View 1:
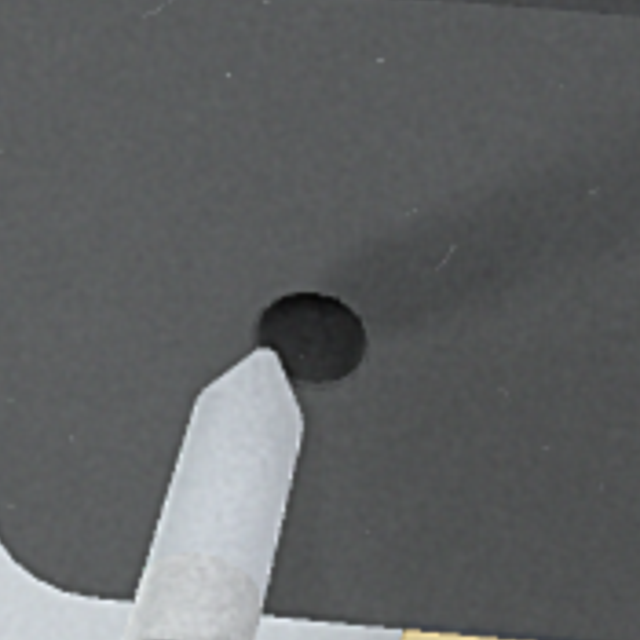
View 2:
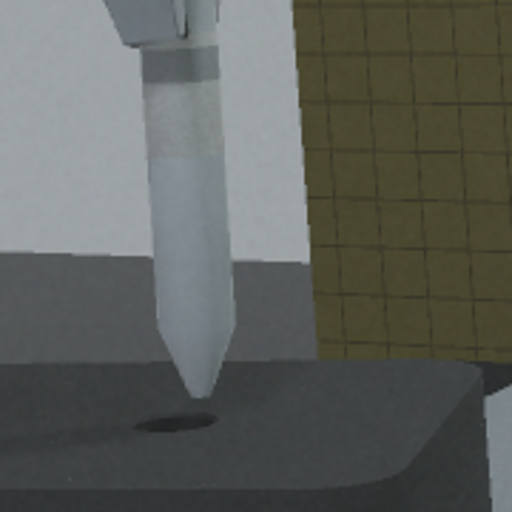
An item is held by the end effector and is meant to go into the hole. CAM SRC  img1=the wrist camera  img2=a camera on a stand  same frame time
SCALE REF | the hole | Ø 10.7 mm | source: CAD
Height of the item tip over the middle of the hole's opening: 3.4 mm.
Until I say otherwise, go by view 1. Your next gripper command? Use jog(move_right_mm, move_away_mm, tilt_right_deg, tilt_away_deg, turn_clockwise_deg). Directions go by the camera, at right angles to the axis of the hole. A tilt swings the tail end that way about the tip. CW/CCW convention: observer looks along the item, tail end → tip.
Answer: jog(3.8, -0.9, -1, -2, 0)
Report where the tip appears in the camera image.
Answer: (264, 358)
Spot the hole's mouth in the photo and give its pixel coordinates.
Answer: (311, 341)
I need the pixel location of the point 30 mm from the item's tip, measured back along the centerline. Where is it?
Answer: (204, 582)
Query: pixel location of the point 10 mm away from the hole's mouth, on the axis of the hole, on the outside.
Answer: (295, 403)
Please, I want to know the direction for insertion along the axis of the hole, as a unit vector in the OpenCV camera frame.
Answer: [0.13, -0.64, 0.76]
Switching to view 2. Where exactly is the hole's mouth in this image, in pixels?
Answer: (173, 421)
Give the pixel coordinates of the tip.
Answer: (200, 395)
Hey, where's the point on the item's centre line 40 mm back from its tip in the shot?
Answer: (181, 89)
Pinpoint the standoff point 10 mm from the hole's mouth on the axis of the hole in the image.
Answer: (167, 346)
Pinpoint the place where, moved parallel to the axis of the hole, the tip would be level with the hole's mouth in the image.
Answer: (202, 421)
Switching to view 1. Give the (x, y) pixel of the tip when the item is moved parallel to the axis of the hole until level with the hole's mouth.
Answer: (270, 338)
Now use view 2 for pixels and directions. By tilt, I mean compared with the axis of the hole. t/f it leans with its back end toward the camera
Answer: false
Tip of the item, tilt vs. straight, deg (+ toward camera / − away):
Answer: 2.4°
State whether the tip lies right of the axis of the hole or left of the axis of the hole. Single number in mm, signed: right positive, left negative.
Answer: 4
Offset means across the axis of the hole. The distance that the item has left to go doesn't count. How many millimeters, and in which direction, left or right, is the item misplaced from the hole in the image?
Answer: 4 mm, right
